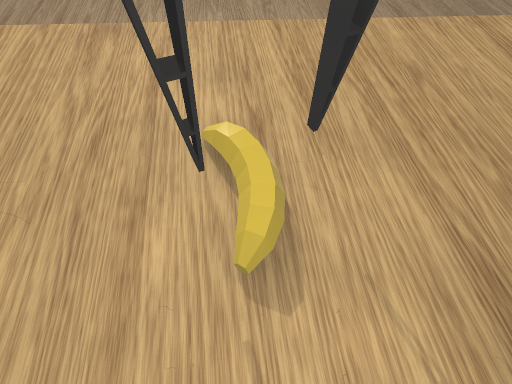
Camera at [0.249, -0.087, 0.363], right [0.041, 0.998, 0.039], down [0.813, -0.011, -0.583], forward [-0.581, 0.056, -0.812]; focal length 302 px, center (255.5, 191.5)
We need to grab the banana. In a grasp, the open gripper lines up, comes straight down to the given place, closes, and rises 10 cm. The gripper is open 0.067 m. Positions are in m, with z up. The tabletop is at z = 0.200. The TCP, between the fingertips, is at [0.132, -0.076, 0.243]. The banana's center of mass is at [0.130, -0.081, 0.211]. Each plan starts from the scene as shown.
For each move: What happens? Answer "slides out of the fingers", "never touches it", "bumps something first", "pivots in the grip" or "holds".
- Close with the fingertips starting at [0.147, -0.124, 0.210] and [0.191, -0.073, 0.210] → slides out of the fingers
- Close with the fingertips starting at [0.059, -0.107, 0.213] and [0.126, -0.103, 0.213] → slides out of the fingers
